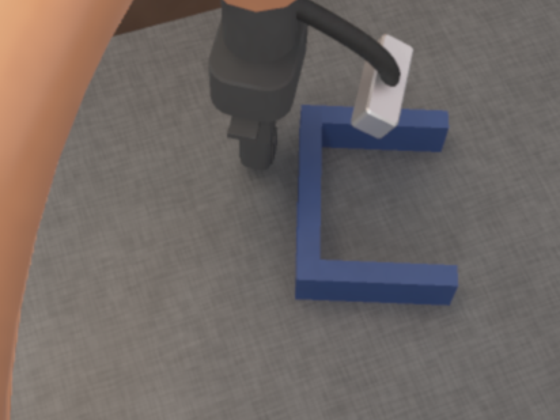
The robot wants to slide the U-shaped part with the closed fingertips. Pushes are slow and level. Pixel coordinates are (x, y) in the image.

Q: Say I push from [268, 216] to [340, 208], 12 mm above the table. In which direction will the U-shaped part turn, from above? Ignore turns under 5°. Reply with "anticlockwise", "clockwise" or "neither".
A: neither
